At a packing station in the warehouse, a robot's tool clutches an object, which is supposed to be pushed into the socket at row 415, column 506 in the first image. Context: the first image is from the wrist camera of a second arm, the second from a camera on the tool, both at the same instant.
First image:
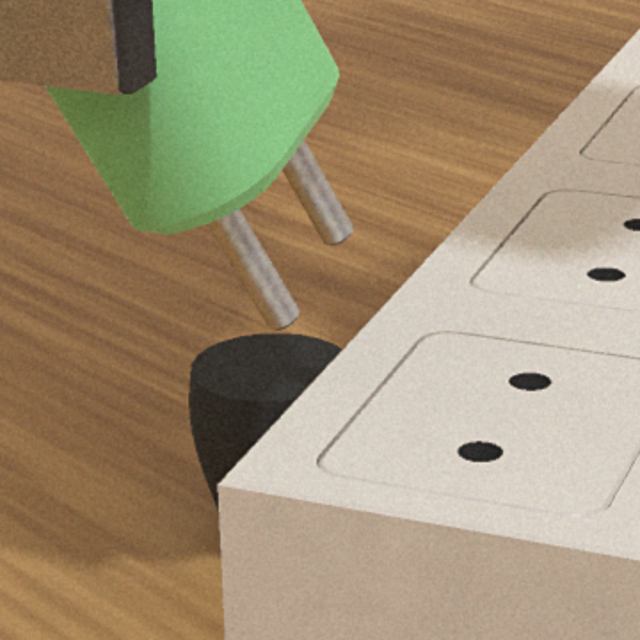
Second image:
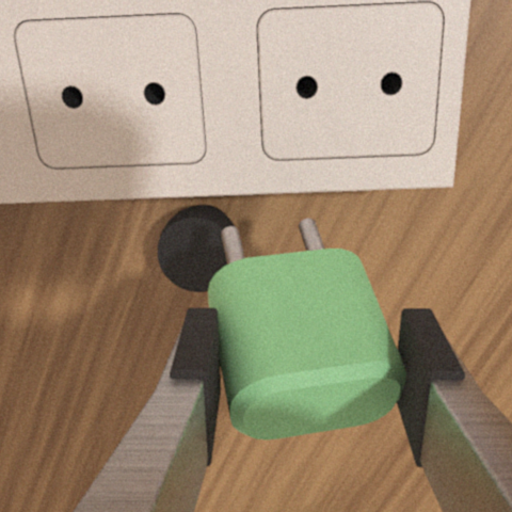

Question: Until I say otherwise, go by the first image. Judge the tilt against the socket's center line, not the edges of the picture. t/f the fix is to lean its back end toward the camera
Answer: false
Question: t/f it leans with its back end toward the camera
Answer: true
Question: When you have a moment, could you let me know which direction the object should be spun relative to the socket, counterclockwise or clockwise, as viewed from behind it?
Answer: Counterclockwise
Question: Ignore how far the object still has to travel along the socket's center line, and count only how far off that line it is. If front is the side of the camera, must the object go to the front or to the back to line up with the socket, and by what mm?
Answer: To the front, 28.7 mm.
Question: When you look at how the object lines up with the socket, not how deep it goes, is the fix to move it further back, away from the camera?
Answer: No
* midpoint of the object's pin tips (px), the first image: [313, 279]
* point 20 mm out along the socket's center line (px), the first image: [511, 250]
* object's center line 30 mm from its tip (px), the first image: [195, 74]
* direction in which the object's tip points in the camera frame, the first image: [0.48, 0.76, 0.45]
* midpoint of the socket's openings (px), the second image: [349, 85]
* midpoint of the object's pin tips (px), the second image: [268, 227]
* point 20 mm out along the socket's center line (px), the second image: [358, 97]
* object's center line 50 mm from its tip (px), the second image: [319, 401]
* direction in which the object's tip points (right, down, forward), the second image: [-0.20, -0.76, 0.62]
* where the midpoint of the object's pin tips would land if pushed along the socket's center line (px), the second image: [268, 221]
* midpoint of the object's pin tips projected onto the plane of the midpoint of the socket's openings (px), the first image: [314, 314]
